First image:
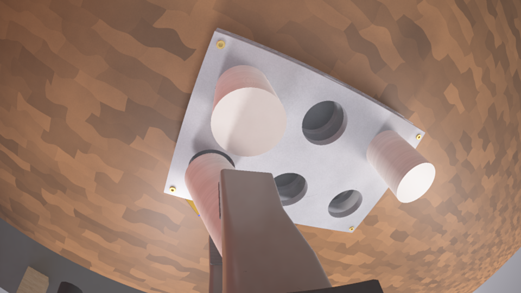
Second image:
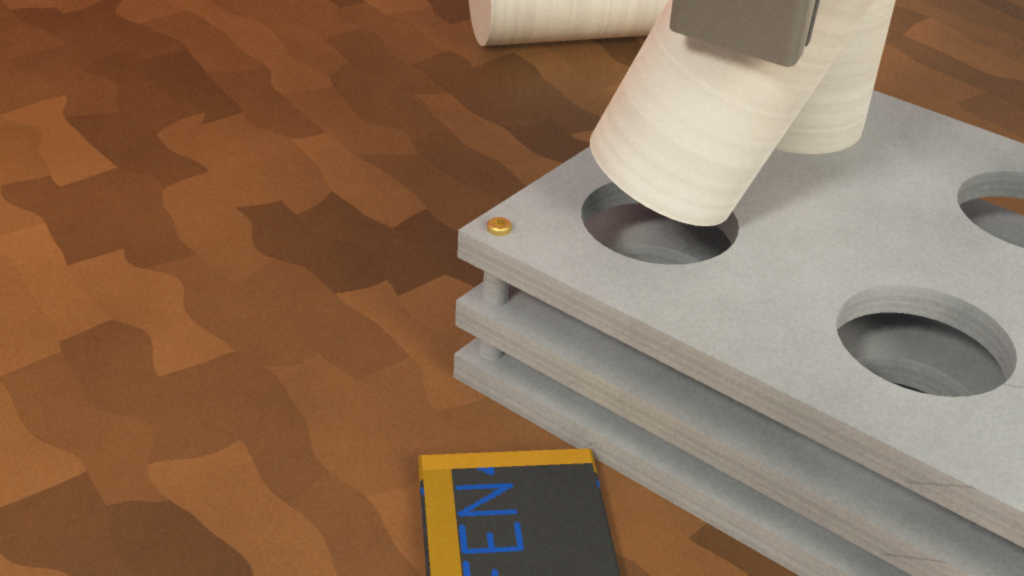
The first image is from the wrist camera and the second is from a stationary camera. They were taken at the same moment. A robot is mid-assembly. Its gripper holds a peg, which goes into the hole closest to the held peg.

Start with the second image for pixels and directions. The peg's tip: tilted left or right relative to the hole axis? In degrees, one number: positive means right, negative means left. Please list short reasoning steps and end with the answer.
Tip at (660, 173)
20 mm back along its center line: (713, 88)
If it were straight, that would be at (674, 79)
The difference has a component of 40.5 px right
At about 5.52 px/mm, that's 40.5 / 5.52 = 7.3 mm
Its rear end leans asin(7.3 / 20) = 21° that way, so its tip points left
Answer: -21
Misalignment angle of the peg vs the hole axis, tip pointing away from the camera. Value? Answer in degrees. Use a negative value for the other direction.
-4
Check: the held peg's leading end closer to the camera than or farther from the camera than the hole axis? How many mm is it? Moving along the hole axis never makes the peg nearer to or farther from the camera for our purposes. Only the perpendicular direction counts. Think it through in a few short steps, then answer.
The second image: tip at (660, 173), hole at (659, 218)
The first image: tip at (208, 176), hole at (211, 170)
Let g be the gap along the axis, d the offset away from the second image's camera, and s the offset to the right in the second image
s ≈ -1.1 mm
In the second image it looks 8.5 mm out along the axis: 0.84 g + 0.54 d = 8.5
In the first image it looks 3.9 mm out along the axis: 0.58 g - 0.79 d - 0.2 s = 3.9
Solving: g = 8.9 mm, d = 1.9 mm
Answer: Farther, 1.9 mm
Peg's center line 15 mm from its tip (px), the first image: (216, 188)
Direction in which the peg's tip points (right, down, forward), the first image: [-0.47, -0.36, 0.81]
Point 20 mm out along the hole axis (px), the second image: (673, 128)
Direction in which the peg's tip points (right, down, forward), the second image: [-0.42, 0.73, 0.54]
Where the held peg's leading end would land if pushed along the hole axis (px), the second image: (655, 212)
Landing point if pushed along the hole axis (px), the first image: (209, 167)
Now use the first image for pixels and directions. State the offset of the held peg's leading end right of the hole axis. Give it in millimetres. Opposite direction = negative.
-1.5
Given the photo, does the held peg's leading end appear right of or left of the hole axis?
Left
